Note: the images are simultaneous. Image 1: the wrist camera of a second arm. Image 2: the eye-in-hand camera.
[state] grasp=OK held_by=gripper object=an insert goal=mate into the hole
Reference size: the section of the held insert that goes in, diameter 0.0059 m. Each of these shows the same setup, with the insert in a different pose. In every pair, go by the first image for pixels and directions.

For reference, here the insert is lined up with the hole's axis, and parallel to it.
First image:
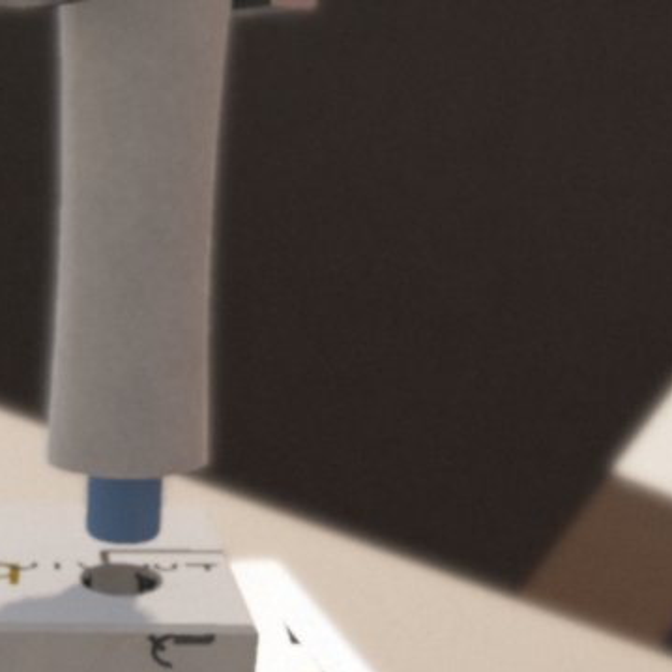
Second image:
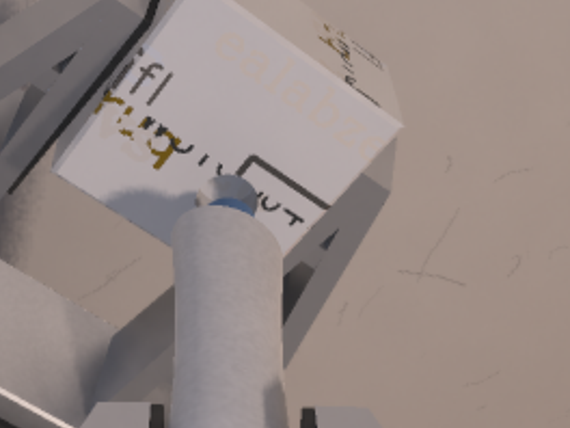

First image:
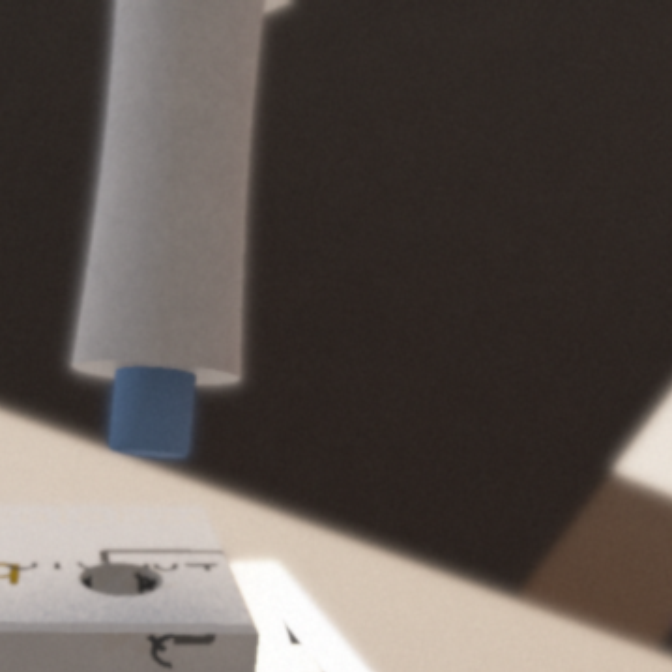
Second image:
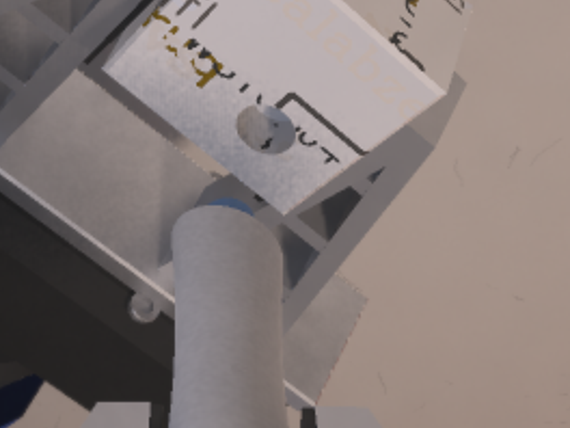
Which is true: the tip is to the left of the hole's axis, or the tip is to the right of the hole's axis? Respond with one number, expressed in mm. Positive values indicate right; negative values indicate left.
1.6

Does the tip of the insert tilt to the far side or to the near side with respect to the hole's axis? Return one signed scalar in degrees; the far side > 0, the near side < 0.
-22

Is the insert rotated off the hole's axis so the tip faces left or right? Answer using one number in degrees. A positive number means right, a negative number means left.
-3

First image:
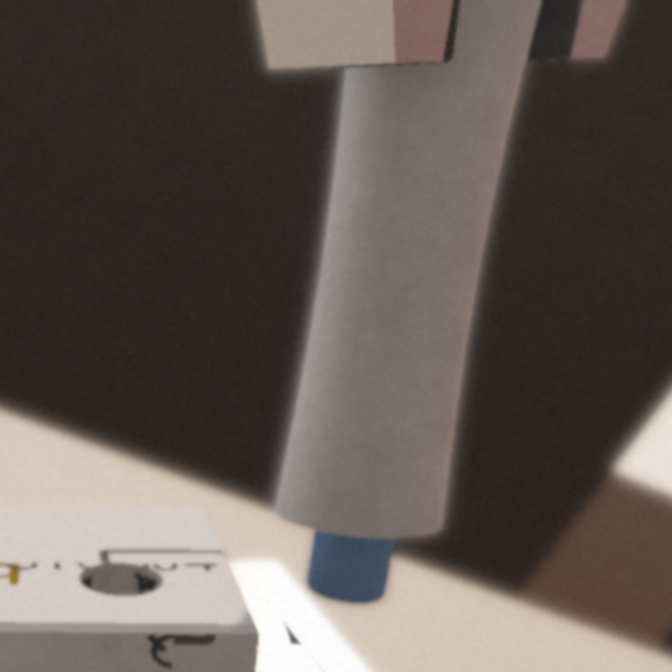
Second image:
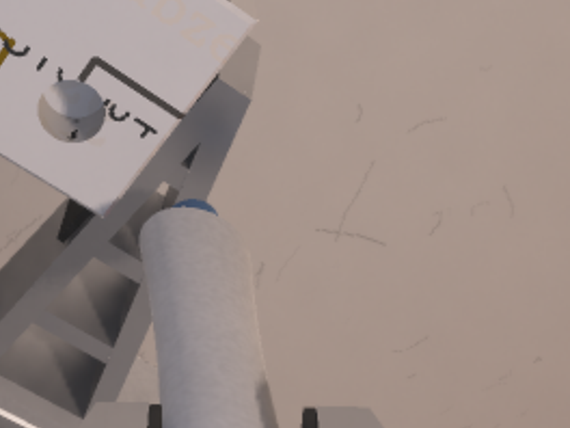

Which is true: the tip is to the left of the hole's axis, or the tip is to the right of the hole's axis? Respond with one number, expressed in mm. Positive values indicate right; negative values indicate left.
17.2

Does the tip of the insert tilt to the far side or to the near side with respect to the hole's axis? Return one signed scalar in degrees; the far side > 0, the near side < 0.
-2

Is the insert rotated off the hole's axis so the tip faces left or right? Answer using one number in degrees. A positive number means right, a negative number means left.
-2

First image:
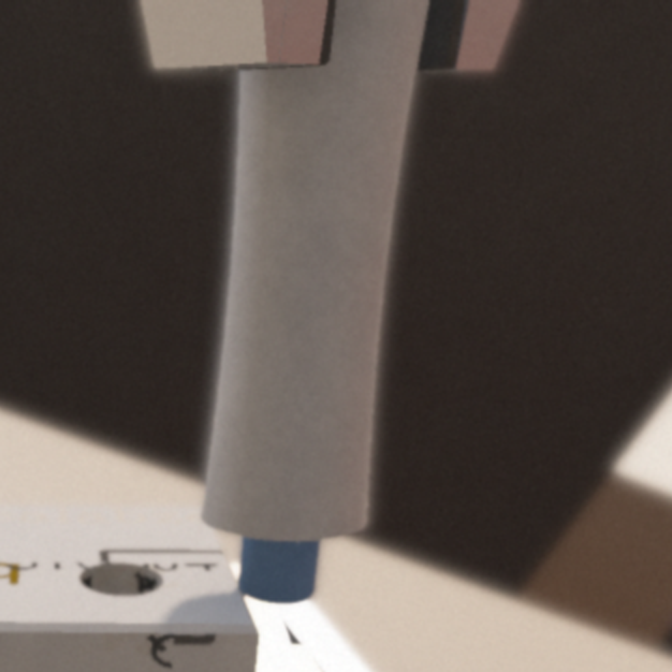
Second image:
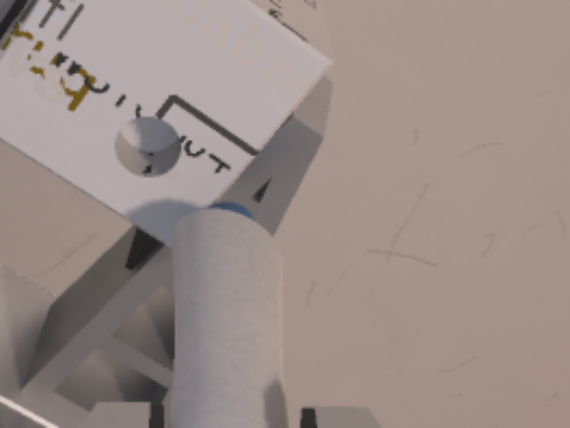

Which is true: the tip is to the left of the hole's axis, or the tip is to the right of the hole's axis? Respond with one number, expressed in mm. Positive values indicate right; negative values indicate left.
12.1

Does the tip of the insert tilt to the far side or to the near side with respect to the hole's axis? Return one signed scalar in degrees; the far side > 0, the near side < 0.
0

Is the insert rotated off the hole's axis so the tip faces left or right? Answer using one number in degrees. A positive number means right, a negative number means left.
0
